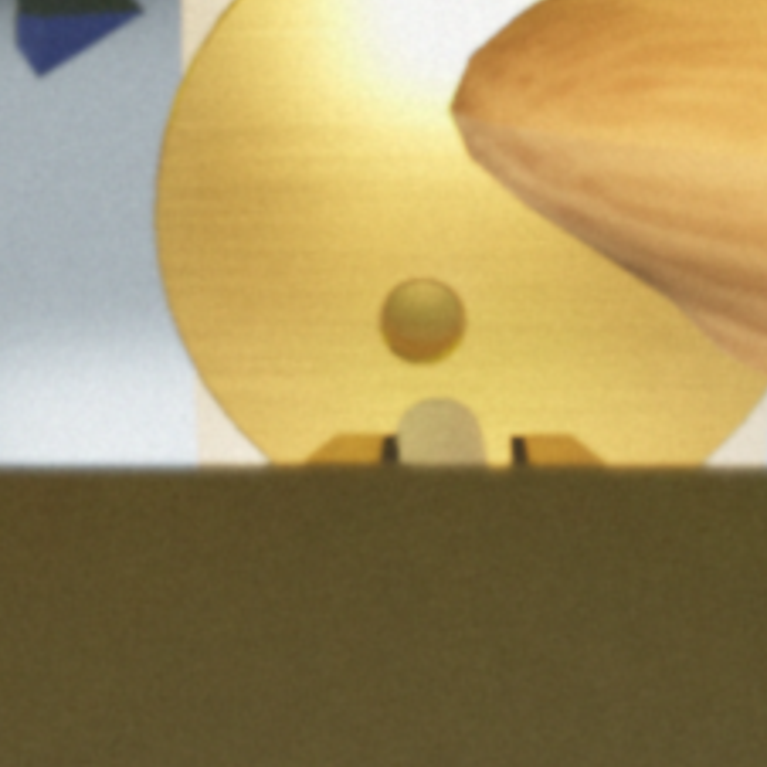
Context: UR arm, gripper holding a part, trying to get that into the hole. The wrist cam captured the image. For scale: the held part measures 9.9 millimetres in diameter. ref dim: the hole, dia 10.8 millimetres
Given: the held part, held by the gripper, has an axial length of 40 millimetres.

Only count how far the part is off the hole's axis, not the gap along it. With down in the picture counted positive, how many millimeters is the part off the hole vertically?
4 mm
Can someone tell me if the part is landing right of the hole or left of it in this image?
It's landing right of it.
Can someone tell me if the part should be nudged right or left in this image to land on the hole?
It should be nudged left.
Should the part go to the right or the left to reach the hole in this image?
The left
